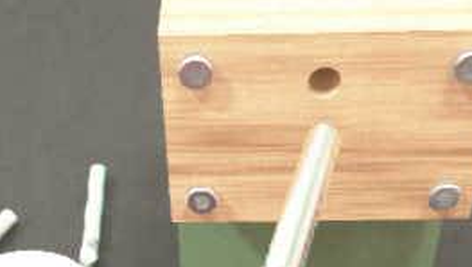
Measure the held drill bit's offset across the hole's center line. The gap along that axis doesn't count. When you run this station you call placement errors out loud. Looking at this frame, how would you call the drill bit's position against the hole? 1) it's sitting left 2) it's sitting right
1
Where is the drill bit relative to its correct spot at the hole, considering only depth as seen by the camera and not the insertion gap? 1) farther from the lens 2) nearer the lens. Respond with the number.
1
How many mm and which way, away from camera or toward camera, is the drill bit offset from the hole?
1 mm away from the camera.
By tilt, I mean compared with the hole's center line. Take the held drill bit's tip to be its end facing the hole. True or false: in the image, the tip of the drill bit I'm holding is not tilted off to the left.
True
